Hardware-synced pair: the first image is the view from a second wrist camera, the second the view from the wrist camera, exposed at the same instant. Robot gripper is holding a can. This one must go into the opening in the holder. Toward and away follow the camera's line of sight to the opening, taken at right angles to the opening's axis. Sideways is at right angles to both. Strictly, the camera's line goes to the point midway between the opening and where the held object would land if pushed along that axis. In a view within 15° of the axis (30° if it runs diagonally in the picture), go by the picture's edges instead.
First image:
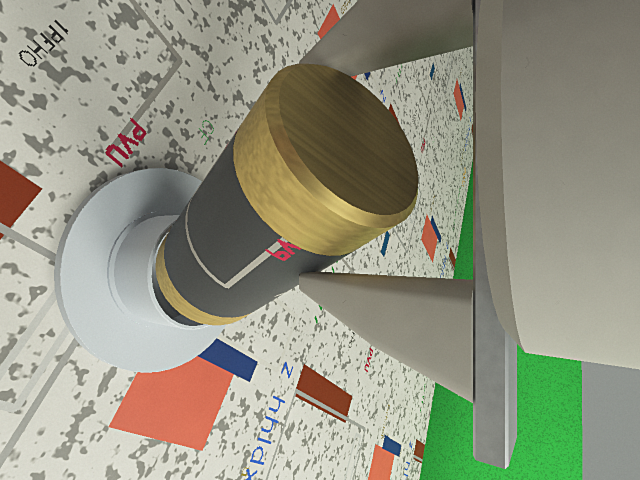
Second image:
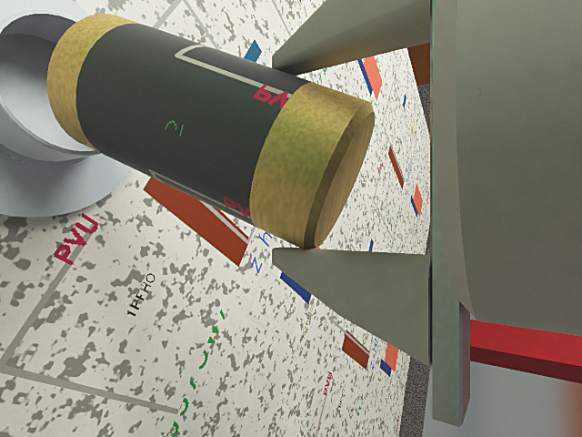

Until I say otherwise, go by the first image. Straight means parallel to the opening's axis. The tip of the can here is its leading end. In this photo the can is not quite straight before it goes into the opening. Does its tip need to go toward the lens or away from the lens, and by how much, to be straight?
Toward the lens, 21°

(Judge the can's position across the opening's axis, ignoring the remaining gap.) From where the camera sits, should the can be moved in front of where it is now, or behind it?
behind

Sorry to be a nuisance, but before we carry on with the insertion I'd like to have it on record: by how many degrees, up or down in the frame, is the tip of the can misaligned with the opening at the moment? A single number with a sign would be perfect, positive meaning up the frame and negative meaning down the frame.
-21°

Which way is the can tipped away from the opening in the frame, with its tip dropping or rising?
dropping

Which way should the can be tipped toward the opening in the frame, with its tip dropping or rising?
rising
